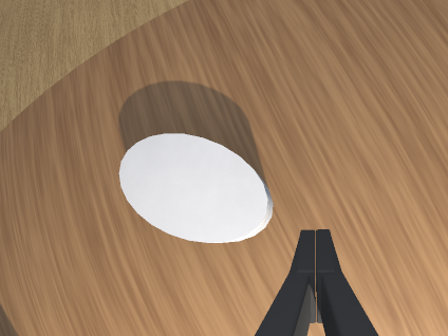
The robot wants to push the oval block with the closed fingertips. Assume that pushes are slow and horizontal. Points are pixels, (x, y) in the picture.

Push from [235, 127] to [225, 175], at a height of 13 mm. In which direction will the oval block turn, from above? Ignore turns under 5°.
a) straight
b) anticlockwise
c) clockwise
c
